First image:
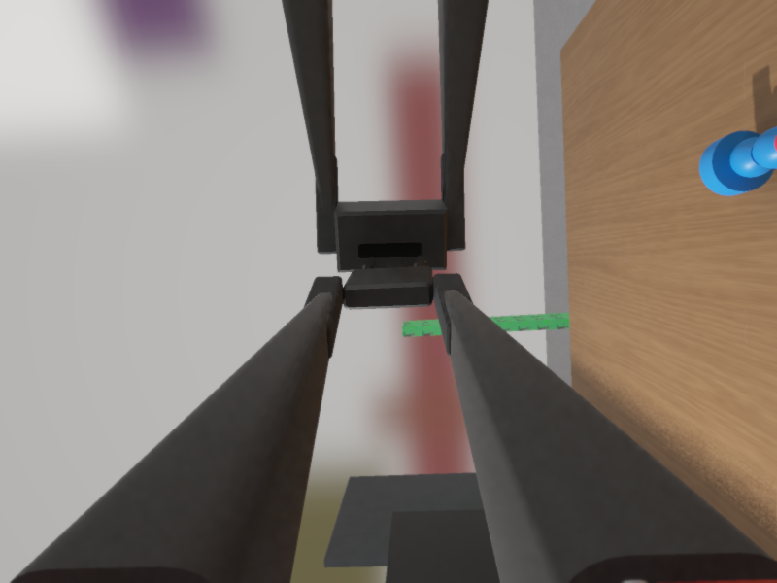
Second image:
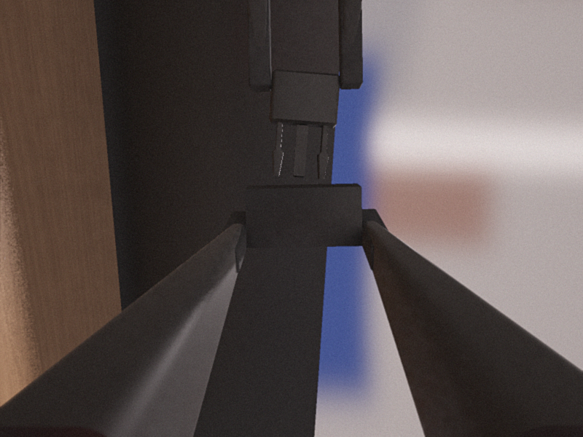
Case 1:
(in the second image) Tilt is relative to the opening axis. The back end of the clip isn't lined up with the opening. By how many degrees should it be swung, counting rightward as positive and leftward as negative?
-5°
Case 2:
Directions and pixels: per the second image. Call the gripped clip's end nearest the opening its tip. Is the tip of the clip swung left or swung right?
It's swung left.
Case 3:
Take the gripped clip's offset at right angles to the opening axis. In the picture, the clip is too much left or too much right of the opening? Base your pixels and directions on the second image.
Too much left
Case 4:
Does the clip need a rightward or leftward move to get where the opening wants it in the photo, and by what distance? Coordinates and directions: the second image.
Rightward, 2.1 mm
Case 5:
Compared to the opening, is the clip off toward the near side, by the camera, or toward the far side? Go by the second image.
Toward the far side, 3.3 mm.
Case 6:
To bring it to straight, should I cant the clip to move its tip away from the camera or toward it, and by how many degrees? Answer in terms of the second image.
Tip toward the camera, 2°
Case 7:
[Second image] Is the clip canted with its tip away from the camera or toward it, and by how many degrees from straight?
Tip away from the camera, 2°
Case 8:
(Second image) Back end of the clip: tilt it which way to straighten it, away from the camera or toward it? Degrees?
Away from the camera, 2°
